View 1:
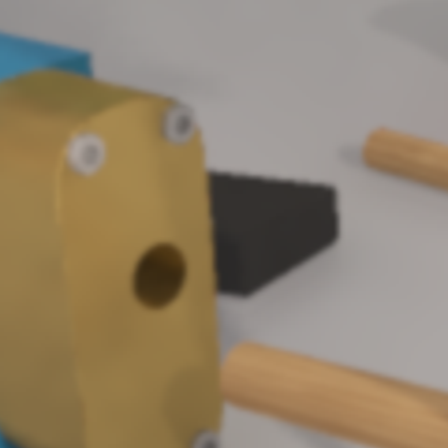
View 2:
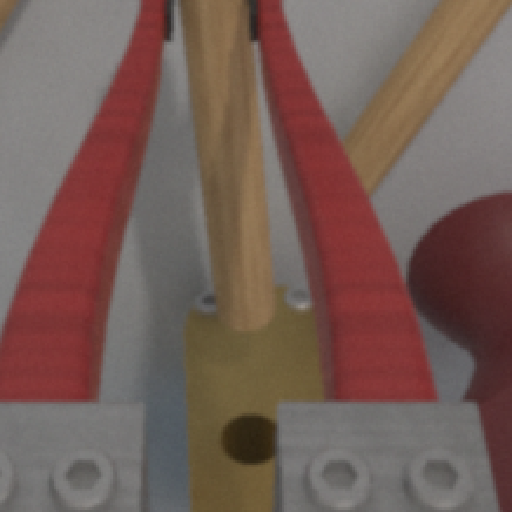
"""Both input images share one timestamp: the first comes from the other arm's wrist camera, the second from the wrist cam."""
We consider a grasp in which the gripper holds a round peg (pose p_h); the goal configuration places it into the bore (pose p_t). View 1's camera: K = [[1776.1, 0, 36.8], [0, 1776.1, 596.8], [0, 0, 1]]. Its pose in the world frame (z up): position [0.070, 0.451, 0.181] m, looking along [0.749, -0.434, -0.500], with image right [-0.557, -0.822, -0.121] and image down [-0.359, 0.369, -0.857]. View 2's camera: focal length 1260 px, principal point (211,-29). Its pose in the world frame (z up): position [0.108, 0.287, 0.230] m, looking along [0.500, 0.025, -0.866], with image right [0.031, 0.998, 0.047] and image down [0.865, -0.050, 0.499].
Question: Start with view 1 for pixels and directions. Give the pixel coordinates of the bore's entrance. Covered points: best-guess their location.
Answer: (159,276)
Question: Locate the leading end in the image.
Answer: (240,373)
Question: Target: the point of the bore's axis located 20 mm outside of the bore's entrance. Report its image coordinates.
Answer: (241,306)
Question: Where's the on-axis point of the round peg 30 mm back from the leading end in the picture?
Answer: (386,414)
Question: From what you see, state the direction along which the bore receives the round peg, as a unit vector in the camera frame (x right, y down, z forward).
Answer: [-0.56, -0.36, 0.75]
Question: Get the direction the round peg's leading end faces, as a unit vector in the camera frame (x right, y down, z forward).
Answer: [-0.60, -0.28, 0.75]
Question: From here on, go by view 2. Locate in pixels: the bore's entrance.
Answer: (251,439)
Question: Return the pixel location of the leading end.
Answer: (246,311)
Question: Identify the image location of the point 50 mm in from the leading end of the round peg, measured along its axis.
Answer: (223,85)
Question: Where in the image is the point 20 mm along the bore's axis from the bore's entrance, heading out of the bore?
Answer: (249,356)
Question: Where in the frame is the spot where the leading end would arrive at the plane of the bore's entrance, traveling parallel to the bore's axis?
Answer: (248,388)
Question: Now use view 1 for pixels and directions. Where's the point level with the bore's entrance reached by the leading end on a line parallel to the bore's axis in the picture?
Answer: (164,342)
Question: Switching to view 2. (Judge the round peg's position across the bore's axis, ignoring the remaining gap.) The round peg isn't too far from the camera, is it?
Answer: Yes, it is.
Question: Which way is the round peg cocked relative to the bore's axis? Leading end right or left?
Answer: Right
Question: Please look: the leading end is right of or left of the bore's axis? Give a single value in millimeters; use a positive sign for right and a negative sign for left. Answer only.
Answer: -0.3
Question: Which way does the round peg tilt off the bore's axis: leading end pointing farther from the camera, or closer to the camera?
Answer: Farther
